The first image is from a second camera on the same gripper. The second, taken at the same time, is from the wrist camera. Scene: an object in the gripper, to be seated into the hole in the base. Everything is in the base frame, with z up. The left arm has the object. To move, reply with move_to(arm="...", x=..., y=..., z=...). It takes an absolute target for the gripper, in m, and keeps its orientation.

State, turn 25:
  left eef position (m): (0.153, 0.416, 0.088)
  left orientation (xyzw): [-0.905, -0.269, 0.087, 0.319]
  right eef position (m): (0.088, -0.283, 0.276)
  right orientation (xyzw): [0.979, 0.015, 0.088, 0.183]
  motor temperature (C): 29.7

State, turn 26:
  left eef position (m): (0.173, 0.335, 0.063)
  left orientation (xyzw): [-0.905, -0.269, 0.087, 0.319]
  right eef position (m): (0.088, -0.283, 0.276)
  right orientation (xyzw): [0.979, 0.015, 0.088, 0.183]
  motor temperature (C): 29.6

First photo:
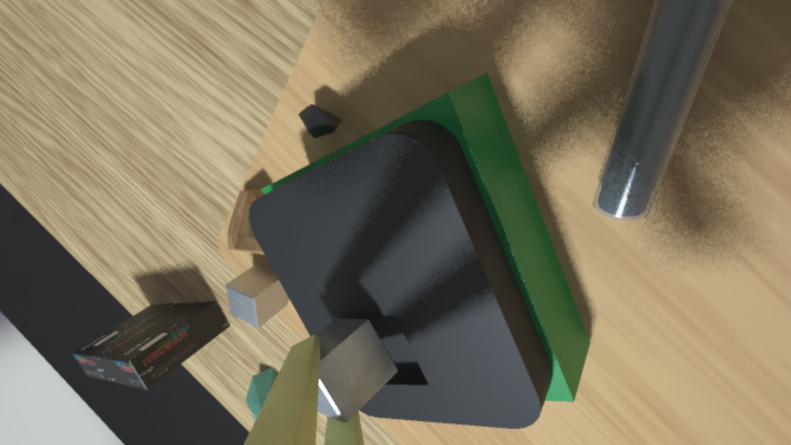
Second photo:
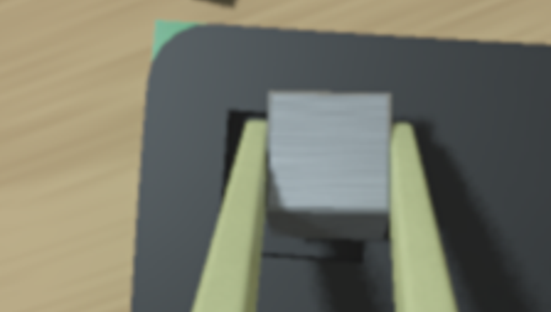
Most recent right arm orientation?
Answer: [0.979, 0.015, 0.088, 0.183]
